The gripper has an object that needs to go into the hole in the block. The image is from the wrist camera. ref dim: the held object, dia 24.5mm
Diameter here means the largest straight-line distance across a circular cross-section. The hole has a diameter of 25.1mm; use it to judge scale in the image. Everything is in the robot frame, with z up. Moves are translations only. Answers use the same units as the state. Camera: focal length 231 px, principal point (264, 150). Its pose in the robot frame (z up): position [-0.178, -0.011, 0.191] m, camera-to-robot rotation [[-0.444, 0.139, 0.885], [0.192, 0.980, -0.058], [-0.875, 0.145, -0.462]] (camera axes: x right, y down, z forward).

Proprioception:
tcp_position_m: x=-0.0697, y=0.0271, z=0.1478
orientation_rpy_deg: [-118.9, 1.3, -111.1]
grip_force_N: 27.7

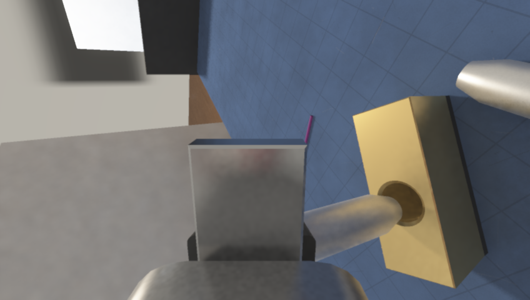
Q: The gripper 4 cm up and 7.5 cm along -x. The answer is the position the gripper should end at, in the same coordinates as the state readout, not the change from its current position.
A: x=-0.1447, y=0.0271, z=0.1878
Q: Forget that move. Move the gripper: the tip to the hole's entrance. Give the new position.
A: x=-0.0744, y=0.0239, z=0.1447
